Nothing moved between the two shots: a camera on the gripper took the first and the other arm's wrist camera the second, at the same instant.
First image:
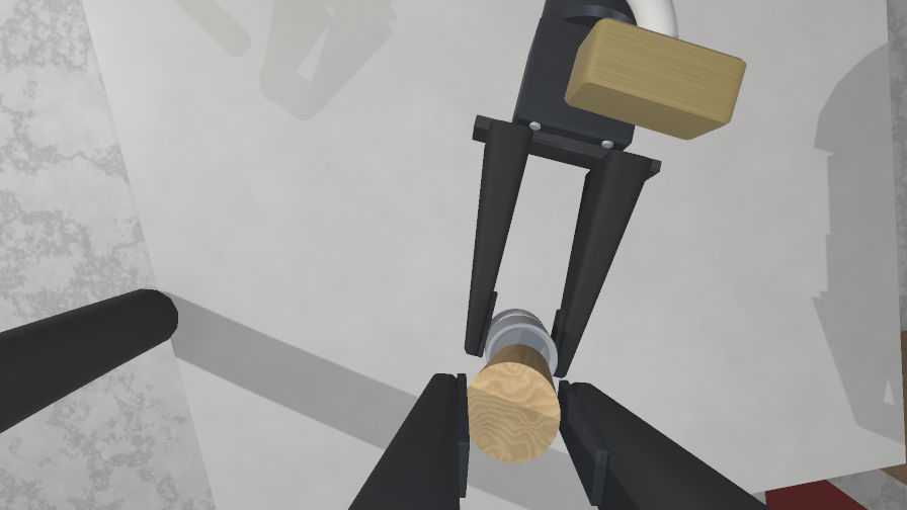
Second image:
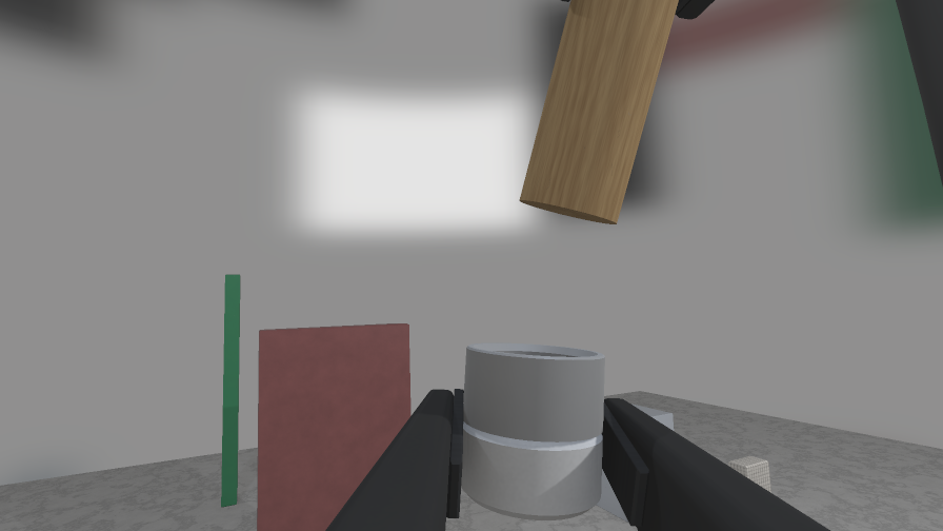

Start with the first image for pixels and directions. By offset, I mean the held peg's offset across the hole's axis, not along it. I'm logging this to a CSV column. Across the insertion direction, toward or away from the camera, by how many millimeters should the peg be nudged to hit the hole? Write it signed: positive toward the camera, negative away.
-5.3

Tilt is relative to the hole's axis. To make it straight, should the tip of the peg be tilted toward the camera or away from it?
The tip should be tilted 14° toward the camera.

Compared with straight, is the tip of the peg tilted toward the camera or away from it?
The tip is tilted 14° away from the camera.

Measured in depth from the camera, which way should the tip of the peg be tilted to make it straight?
Toward the camera

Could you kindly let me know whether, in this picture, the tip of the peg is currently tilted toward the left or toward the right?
The tip is tilted toward the right.

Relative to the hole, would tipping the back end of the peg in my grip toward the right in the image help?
Yes

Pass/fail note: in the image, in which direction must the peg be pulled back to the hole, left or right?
Right

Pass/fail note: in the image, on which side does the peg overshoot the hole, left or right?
Left
